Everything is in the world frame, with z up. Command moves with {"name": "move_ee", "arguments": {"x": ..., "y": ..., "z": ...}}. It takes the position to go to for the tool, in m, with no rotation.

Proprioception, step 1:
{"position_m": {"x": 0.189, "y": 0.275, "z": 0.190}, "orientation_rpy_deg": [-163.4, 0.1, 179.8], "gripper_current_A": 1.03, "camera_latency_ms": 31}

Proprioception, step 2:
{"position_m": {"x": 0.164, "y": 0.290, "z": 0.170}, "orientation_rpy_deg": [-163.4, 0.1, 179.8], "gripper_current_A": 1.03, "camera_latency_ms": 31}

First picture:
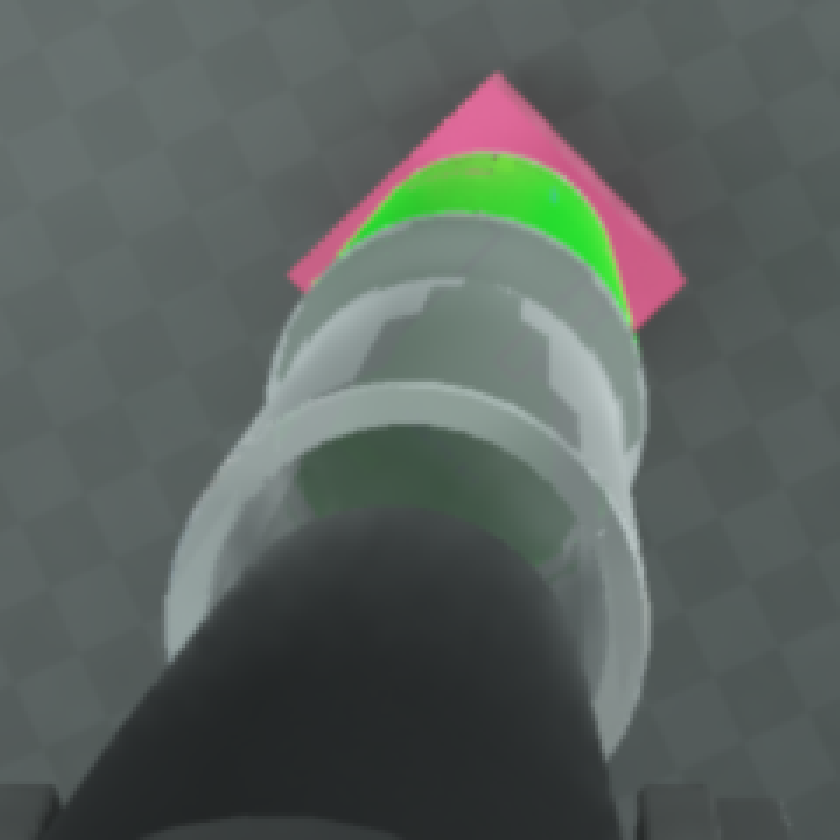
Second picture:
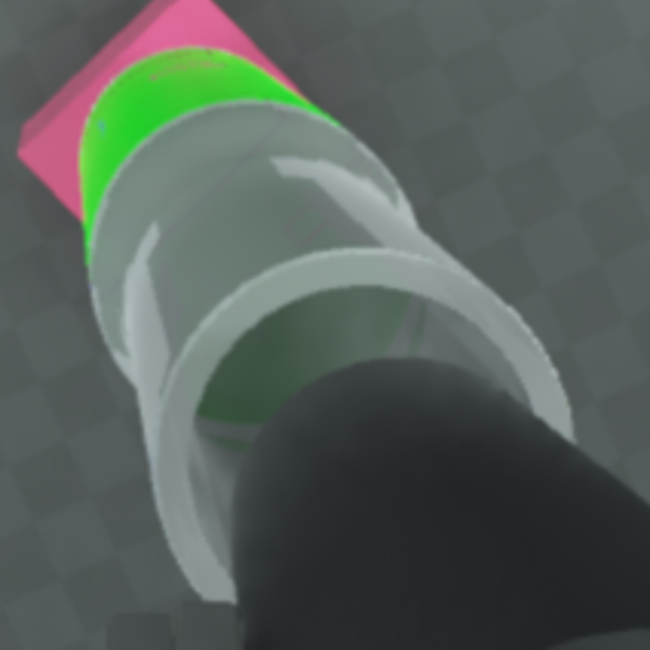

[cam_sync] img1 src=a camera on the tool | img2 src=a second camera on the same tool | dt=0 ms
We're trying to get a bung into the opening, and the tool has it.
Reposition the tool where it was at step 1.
{"name": "move_ee", "arguments": {"x": 0.189, "y": 0.275, "z": 0.190}}

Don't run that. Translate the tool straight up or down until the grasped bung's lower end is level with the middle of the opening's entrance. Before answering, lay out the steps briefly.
Now at {"x": 0.164, "y": 0.290, "z": 0.170}
Move by {"x": 0.000, "y": 0.000, "z": -0.010}
x: 0.164 + 0.000 = 0.164
y: 0.290 + 0.000 = 0.290
z: 0.170 - 0.010 = 0.160
Answer: {"name": "move_ee", "arguments": {"x": 0.164, "y": 0.290, "z": 0.160}}

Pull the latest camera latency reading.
31 ms

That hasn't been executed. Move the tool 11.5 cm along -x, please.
{"name": "move_ee", "arguments": {"x": 0.049, "y": 0.290, "z": 0.170}}
